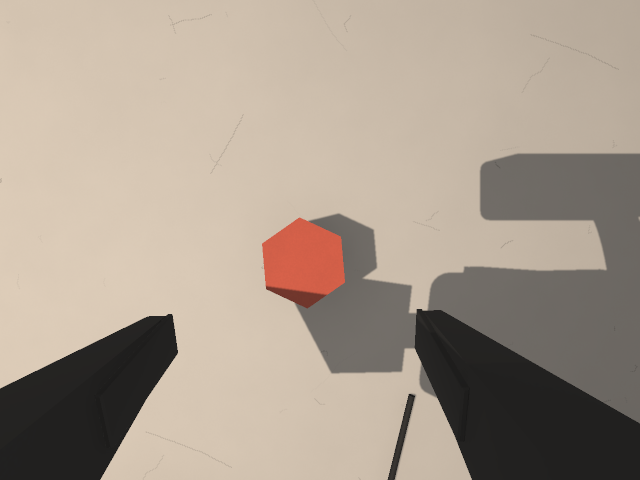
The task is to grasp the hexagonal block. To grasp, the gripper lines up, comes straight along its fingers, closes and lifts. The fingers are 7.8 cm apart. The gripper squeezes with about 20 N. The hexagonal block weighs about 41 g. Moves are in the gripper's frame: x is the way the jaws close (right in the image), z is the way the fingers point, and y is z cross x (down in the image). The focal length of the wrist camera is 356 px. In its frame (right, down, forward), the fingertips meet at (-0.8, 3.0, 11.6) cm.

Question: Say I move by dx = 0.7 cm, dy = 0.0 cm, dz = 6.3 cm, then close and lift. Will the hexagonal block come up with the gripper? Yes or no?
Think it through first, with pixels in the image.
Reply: Open fingertips: (240, 267) and (397, 263)
Their height above the table: 2.4 cm
Way in: clear.
The fingers overlap it by 1.9 cm from their tips.
Width at the pads: 3.6 cm
Once gripped, the pads press on it head-on.
Weight: about 41 g
Center of mass: (305, 260)
The pads can hold that.
Answer: Yes

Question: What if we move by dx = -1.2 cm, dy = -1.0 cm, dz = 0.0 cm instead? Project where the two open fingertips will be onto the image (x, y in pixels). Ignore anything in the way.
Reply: (134, 305) and (379, 300)

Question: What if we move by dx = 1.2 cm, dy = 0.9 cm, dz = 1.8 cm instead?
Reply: (228, 329) and (433, 325)

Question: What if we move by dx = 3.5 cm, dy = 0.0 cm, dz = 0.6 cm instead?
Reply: (284, 322) and (514, 318)

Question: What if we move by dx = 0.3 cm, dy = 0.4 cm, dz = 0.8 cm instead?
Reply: (194, 333) and (417, 328)

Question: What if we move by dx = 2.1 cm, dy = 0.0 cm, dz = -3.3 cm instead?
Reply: (210, 402) and (541, 396)

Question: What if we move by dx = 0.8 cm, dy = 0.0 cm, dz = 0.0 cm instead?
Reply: (199, 333) and (439, 328)

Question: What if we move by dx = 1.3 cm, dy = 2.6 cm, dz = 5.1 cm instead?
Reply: (252, 326) and (414, 323)
